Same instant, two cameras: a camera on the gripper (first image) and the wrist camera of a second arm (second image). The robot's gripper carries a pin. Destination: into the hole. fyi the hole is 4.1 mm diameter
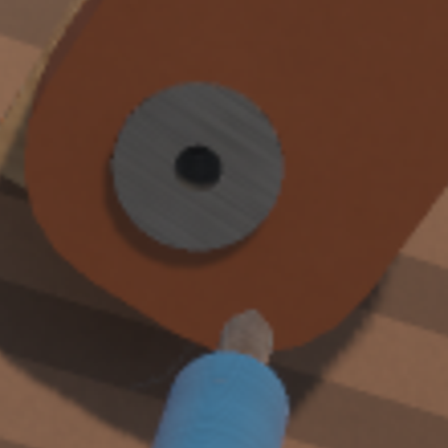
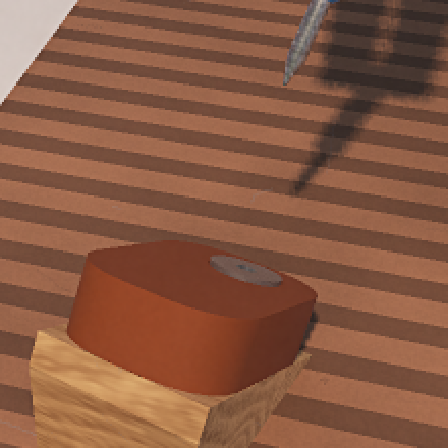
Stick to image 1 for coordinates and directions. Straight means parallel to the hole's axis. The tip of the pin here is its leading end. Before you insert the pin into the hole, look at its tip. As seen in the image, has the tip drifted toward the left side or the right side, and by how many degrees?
The right side, 7 degrees
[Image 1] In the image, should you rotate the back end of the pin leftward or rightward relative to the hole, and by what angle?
Rightward, 7°
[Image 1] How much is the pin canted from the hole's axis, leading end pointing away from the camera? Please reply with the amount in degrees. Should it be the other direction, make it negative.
0
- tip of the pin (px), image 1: (254,312)
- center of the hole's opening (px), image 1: (197,168)
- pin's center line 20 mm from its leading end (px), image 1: (225,417)
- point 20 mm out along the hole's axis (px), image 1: (199,243)
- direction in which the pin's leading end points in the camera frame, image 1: [0.08, -0.42, 0.91]
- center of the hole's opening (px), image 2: (246,268)
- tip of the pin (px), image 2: (284,85)
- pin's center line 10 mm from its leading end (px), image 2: (307,33)
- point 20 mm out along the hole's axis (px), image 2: (278,168)
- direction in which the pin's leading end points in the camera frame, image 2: [-0.39, 0.89, 0.24]
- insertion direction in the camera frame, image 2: [-0.28, 0.93, 0.26]
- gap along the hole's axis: 35 mm
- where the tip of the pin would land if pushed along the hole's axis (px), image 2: (228,263)
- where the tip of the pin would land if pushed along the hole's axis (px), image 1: (242,172)
